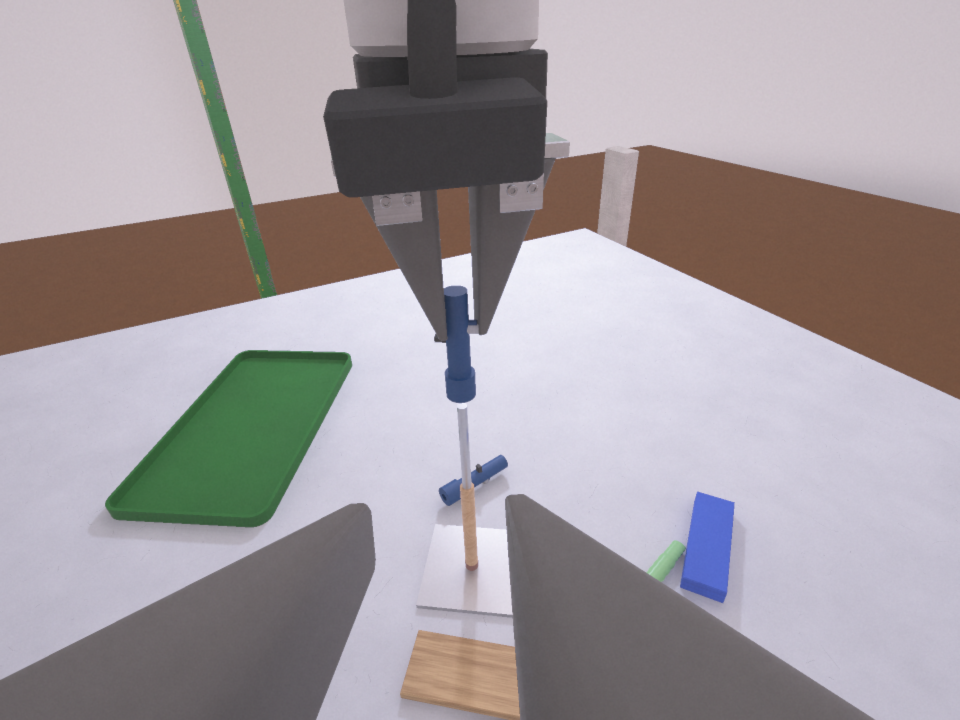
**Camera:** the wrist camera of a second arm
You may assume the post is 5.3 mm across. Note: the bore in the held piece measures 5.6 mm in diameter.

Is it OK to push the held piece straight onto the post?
Yes. It's lined up and straight, so guide it straight on.
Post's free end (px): [462, 405]
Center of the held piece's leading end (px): [461, 394]
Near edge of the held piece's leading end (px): [461, 403]
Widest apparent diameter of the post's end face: 10 px
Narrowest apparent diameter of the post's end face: 6 px
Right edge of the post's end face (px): [467, 405]
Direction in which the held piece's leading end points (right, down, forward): [0.03, 0.84, 0.55]
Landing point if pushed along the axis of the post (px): [462, 405]
